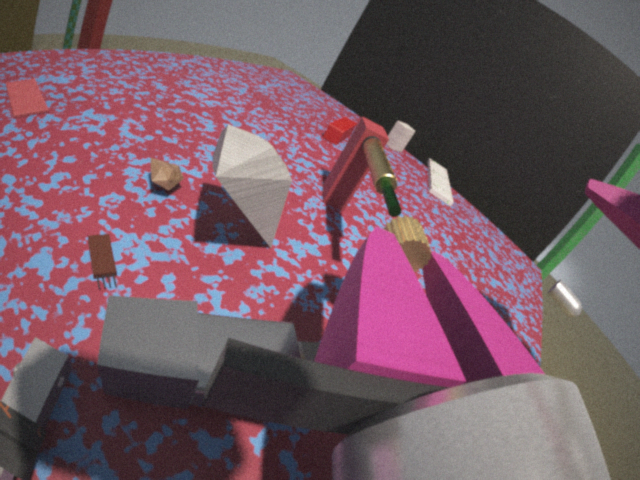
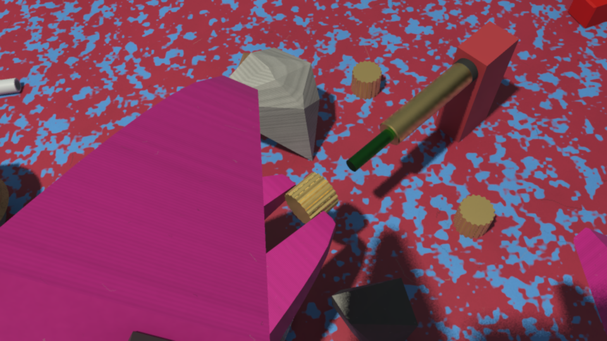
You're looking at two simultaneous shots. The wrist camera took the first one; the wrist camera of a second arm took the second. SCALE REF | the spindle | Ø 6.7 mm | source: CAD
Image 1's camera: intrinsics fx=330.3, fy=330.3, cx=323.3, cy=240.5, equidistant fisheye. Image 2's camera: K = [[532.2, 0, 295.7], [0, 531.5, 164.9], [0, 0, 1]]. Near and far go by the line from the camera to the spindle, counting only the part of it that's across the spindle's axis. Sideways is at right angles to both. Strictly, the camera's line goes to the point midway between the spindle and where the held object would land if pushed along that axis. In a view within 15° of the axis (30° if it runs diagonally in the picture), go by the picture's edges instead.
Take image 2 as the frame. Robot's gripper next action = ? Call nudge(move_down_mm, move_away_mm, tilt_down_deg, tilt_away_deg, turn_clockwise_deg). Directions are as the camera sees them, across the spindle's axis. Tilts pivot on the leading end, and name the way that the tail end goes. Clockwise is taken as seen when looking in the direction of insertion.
nudge(0.0, 0.0, 0, 0, 0)
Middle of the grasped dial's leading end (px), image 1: [402, 232]
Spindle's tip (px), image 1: [395, 211]
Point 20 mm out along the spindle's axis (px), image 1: [403, 236]
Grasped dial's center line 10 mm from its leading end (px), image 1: [406, 247]
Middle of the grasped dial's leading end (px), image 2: [324, 188]
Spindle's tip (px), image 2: [351, 166]
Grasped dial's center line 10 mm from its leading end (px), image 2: [308, 201]
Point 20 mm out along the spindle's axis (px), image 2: [320, 191]
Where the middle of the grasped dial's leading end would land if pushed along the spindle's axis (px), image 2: [351, 166]
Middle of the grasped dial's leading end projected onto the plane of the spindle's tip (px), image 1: [395, 211]
